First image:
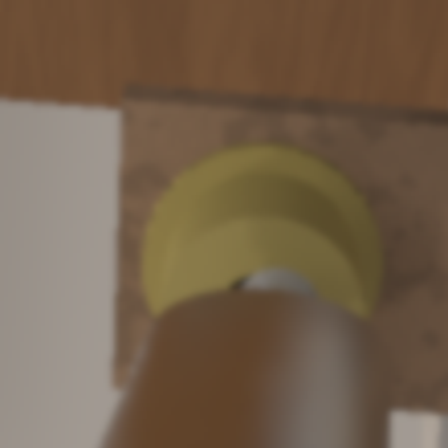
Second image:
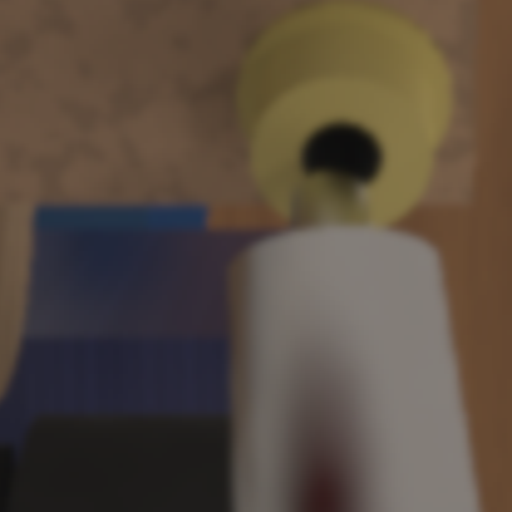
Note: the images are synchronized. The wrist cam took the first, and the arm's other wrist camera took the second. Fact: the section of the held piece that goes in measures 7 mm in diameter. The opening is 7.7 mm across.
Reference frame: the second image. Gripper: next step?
Swing the held piece's rear end 5° left and 5° towards the camera, pivoting on its tip. Shift the held piece 1 mm right and 2 mm towards the camera. Then push it straight in.
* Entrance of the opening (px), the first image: (261, 319)
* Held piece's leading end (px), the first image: (277, 312)
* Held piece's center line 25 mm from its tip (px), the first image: (252, 425)
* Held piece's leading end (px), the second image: (329, 200)
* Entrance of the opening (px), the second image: (341, 157)
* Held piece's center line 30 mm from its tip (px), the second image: (349, 442)
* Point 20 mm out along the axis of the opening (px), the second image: (336, 284)
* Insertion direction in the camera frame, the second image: [0.00, -0.40, 0.92]
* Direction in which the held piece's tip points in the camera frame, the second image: [-0.08, -0.49, 0.87]
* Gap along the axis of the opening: 4 mm
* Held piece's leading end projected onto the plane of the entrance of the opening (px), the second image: (330, 178)
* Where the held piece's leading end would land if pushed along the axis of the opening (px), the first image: (277, 294)

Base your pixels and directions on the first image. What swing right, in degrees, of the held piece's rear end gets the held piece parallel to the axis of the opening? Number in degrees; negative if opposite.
4

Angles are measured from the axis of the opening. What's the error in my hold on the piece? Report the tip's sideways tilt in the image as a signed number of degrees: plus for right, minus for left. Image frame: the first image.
4°
